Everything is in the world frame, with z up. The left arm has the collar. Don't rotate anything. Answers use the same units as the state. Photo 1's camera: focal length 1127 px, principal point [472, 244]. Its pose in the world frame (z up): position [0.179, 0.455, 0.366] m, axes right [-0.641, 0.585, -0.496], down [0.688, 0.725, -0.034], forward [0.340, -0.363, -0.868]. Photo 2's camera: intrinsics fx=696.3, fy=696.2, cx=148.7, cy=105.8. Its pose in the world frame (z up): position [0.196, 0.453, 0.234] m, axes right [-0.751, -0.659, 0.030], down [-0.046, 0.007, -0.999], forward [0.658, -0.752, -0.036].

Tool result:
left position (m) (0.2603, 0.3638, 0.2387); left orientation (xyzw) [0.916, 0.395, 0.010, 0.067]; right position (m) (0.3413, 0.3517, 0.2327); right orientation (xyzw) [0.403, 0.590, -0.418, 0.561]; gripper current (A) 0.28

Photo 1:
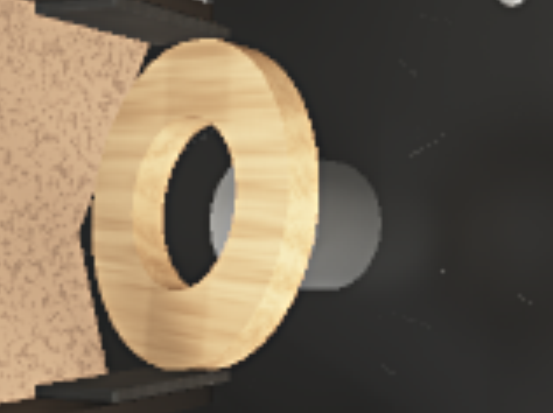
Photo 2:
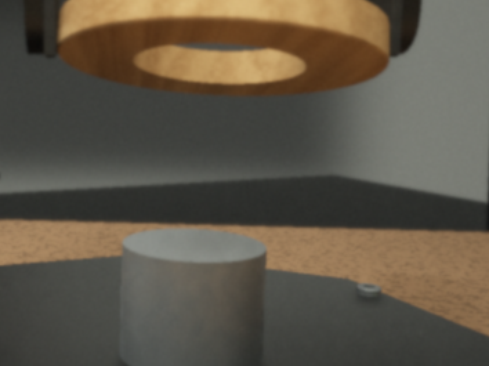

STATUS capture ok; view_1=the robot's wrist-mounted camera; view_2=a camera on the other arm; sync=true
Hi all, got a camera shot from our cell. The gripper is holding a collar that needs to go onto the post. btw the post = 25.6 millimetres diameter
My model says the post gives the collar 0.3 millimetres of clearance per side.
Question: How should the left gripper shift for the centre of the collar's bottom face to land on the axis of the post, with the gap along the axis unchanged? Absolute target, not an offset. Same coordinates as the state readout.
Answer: (0.2726, 0.3524, 0.2387)

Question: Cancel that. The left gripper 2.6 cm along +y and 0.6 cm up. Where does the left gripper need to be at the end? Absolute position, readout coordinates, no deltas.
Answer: (0.2603, 0.3898, 0.2447)
